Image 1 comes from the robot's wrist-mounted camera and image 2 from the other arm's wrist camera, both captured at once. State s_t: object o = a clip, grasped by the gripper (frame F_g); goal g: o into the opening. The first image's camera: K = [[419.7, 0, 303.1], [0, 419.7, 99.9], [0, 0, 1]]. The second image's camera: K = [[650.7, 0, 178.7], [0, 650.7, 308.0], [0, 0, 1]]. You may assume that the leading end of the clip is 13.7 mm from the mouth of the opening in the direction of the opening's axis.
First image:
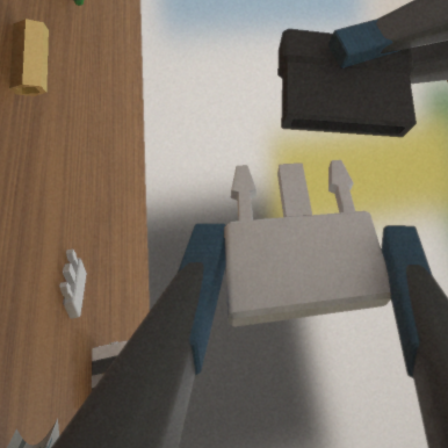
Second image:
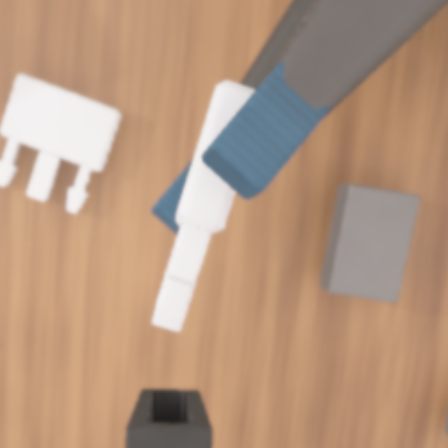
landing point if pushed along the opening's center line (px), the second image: [164, 389]
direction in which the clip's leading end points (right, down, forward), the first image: [-0.16, -0.72, 0.67]
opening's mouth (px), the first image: [348, 126]

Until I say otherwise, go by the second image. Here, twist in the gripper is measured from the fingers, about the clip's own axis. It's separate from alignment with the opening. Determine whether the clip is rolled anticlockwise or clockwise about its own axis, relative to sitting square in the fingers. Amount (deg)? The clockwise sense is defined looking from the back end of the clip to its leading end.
8° clockwise
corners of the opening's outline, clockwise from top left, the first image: [293, 118], [406, 126], [399, 134], [289, 126]
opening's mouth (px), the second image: [170, 403]
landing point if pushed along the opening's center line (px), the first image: [289, 124]

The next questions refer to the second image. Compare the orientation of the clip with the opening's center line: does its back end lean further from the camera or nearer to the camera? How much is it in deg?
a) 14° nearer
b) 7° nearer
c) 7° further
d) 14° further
b
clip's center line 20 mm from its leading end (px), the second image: [199, 212]

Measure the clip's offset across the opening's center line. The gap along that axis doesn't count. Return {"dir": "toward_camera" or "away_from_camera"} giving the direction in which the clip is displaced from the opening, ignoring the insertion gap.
{"dir": "away_from_camera"}
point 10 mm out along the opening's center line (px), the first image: [350, 157]
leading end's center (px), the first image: [289, 167]
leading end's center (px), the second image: [166, 316]

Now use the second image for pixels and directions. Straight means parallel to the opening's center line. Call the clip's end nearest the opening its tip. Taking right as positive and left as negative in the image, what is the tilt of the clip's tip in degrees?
-16°

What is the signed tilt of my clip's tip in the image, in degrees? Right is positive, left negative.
-16°
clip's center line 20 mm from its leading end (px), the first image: [300, 232]
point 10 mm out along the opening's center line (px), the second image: [171, 340]

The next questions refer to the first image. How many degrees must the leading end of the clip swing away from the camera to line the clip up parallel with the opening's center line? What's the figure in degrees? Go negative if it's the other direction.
-14

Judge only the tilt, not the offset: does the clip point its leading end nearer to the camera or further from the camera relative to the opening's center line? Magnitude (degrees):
14° further
